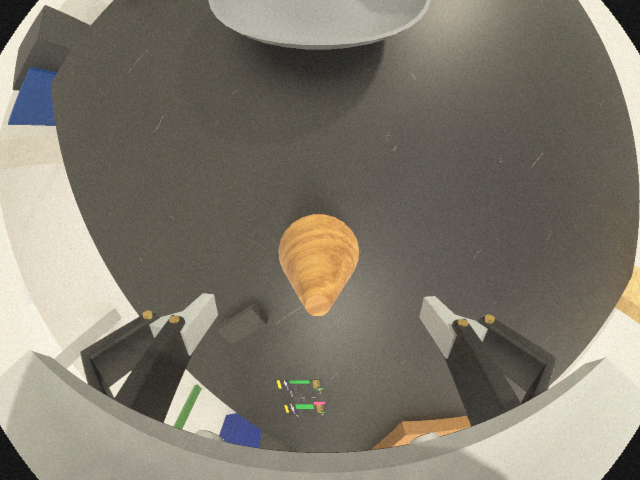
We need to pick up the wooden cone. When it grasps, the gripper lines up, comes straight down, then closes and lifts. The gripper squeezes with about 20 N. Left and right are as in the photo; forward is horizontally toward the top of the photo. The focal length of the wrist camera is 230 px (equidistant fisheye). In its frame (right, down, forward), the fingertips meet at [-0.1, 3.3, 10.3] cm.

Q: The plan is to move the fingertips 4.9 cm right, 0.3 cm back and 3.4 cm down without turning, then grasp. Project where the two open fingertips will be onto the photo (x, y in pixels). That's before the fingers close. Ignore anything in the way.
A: [316, 283] and [463, 279]

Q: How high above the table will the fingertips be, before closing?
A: 5.5 cm

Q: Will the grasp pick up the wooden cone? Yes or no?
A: No

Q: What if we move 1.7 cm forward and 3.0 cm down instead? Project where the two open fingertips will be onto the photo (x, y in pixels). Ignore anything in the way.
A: [231, 253] and [406, 256]

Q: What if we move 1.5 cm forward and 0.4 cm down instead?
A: [214, 274] and [423, 277]
